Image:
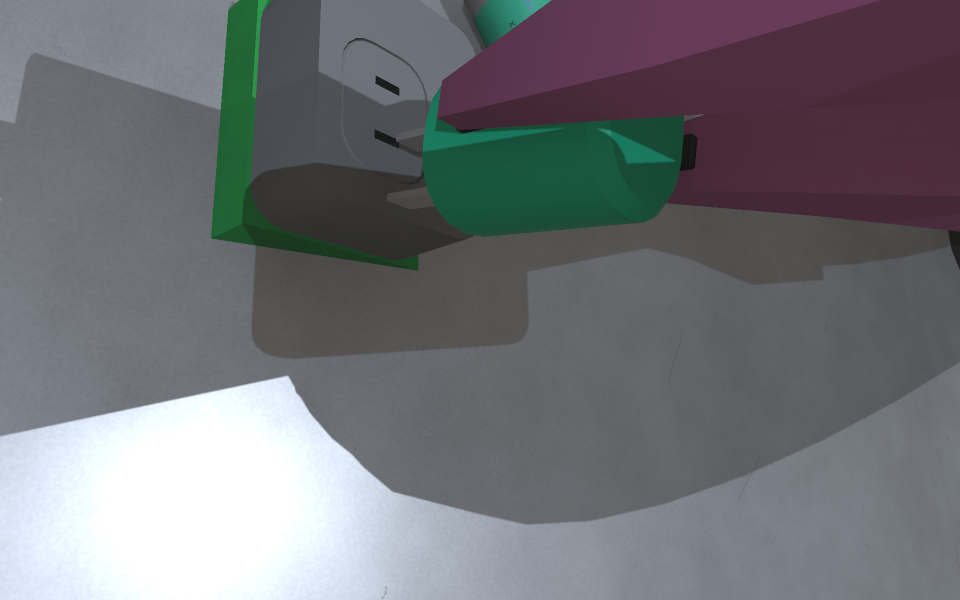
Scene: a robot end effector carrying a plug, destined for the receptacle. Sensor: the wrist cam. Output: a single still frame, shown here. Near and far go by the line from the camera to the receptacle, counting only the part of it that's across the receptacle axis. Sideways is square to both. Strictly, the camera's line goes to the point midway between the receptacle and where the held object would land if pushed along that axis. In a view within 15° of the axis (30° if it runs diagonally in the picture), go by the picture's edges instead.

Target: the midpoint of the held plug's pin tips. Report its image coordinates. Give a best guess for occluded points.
(402, 172)
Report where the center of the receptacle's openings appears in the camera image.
(387, 112)
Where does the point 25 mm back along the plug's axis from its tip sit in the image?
(491, 154)
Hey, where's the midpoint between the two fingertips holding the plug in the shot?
(515, 146)
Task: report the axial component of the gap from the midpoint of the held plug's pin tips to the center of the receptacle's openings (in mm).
4
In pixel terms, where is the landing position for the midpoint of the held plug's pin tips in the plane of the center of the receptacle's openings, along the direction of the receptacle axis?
(390, 177)
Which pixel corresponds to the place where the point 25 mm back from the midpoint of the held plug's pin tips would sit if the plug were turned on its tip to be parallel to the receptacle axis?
(493, 132)
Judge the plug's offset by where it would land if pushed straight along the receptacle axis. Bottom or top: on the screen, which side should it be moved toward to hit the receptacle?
top
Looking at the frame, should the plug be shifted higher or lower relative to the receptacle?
Higher
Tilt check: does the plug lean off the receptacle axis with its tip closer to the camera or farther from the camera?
Farther
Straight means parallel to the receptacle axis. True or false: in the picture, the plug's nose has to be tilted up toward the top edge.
False
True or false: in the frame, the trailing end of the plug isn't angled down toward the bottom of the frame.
False
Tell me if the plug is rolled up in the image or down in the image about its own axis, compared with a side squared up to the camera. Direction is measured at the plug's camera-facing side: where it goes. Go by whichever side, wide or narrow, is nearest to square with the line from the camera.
Up
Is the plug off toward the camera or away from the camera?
toward the camera
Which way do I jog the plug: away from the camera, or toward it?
away
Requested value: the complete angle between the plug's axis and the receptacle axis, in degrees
10
